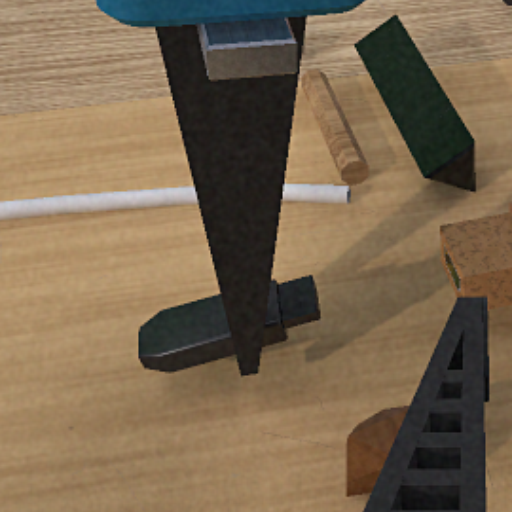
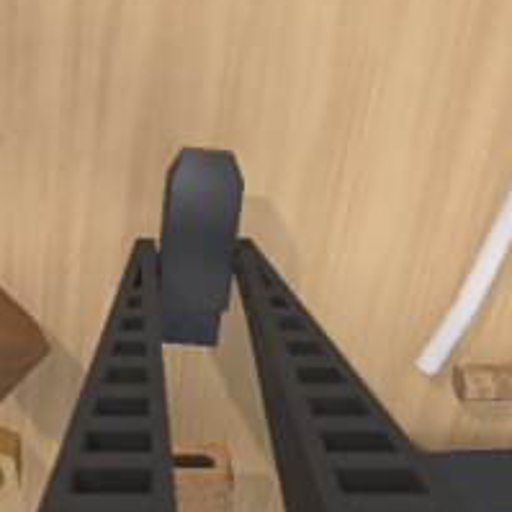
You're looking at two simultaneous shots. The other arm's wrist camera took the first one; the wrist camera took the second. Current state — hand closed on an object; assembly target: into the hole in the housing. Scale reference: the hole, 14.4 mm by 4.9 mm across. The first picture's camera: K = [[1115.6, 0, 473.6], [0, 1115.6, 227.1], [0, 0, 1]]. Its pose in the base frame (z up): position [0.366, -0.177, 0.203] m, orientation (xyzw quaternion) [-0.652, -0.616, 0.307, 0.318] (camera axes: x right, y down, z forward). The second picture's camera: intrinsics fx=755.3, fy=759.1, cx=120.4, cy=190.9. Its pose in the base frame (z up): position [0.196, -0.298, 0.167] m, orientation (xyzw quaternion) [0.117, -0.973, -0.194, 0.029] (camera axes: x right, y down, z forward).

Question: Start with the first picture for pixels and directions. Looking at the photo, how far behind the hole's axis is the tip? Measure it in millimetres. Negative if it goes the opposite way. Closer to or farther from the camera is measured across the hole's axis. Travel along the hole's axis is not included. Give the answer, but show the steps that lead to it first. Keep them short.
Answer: The first picture: tip at (317, 299), hole at (452, 269)
The second picture: tip at (185, 341), hole at (186, 461)
Let g be the gap along the axis, d the offset away from the first picture's camera, and s the offset downward in the first picture
s ≈ 0.6 mm
In the first picture it looks 34.3 mm out along the axis: 0.98 g + 0.2 d = 34.3
In the second picture it looks -1.4 mm across the axis (right is positive): 0.67 d - 0.74 s = -1.4
Solving: g = 35.3 mm, d = -1.4 mm
So: -1.4
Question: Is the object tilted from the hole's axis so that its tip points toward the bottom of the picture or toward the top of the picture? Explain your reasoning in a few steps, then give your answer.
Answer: Tip at (317, 299)
30 mm back along its center line: (199, 331)
If it were straight, that would be at (194, 323)
The difference has a component of 9.0 px toward the bottom of the picture
At about 4.09 px/mm, that's 9.0 / 4.09 = 2.2 mm
Its rear end leans asin(2.2 / 30) = 4° that way, so its tip points toward the top of the picture
So: up
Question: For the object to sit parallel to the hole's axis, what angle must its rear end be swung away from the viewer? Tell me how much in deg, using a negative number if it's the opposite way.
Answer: -11
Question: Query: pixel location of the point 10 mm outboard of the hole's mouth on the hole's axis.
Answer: (414, 277)
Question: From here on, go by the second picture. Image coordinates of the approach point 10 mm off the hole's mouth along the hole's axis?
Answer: (188, 428)
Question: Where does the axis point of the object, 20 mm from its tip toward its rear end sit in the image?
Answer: (195, 258)
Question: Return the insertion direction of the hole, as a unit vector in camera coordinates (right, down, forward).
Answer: [0.00, 0.92, 0.39]
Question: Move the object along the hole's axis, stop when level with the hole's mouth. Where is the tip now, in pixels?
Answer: (181, 462)
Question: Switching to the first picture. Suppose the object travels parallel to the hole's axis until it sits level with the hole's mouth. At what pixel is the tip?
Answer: (453, 271)
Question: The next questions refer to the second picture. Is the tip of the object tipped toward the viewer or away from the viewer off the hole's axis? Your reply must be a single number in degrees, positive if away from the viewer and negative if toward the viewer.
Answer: -11
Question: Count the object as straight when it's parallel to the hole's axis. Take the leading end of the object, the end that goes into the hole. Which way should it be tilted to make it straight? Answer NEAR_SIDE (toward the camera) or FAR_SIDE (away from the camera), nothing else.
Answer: FAR_SIDE
